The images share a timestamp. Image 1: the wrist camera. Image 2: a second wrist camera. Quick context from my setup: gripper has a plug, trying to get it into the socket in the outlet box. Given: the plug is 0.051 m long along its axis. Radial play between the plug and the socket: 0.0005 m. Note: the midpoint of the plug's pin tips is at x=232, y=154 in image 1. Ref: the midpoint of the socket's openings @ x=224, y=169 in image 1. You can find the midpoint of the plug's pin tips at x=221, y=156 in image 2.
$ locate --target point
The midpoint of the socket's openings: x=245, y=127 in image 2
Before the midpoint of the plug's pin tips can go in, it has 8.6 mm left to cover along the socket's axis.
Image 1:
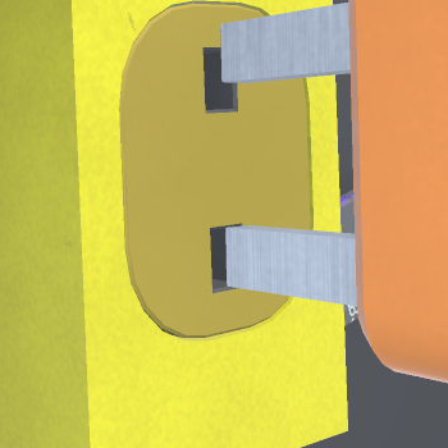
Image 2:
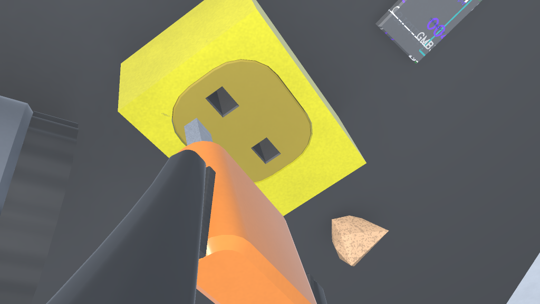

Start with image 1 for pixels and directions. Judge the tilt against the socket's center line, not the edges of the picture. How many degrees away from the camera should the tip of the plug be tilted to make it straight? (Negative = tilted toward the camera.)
2°
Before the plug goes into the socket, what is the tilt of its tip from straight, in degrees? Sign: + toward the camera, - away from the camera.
+2°
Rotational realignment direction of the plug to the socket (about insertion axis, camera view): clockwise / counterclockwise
counterclockwise
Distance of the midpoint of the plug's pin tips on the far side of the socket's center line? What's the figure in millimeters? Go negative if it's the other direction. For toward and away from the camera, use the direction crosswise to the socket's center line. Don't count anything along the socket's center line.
-8.4
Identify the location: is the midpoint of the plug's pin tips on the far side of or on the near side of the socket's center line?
near side
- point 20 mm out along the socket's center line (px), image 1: x=377, y=174
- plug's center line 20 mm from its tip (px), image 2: x=233, y=202
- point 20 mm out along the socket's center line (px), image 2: x=258, y=170
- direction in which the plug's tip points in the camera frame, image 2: [-0.23, -0.55, 0.80]
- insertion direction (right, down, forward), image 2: [-0.21, -0.58, 0.79]
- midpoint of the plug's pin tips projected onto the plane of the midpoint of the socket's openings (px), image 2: x=217, y=138
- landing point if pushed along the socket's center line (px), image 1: x=174, y=153
